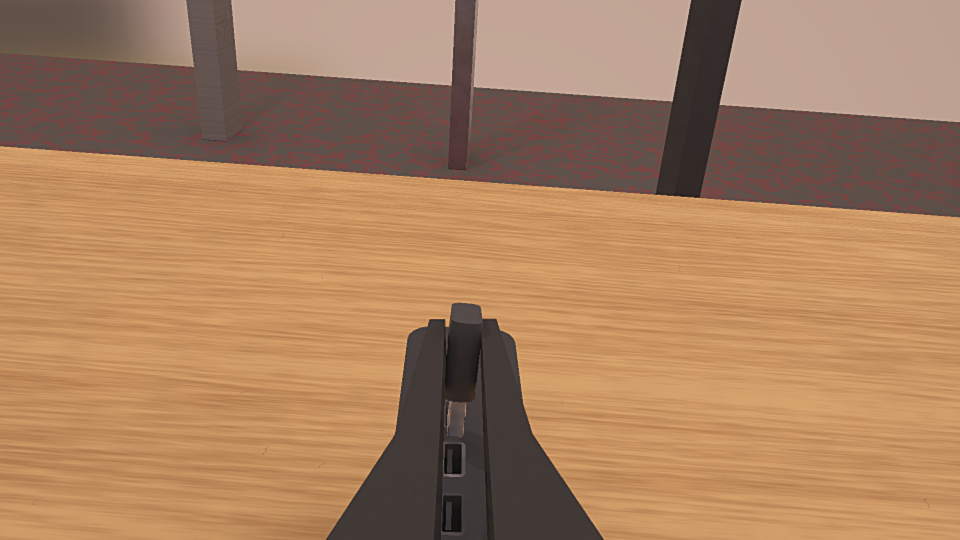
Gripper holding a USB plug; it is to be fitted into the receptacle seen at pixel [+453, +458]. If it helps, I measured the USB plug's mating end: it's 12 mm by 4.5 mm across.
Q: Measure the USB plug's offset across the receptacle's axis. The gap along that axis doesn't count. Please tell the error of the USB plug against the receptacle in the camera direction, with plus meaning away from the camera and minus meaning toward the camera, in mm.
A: +9 mm

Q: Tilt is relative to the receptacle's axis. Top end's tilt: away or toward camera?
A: away

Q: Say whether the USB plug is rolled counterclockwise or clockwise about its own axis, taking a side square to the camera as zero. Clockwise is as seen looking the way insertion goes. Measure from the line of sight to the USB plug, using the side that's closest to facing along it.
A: Counterclockwise

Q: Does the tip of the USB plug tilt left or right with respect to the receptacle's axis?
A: Left

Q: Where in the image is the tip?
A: [455, 426]

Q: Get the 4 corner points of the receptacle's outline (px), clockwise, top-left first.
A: [444, 443], [461, 444], [461, 474], [443, 474]

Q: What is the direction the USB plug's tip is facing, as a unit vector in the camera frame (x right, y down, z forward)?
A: [-0.10, 0.96, 0.27]

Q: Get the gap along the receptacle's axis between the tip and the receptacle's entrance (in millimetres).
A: 4

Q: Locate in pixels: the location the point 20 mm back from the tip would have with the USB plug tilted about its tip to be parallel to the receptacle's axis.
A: [458, 369]

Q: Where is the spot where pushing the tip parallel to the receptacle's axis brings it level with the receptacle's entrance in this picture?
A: [454, 438]
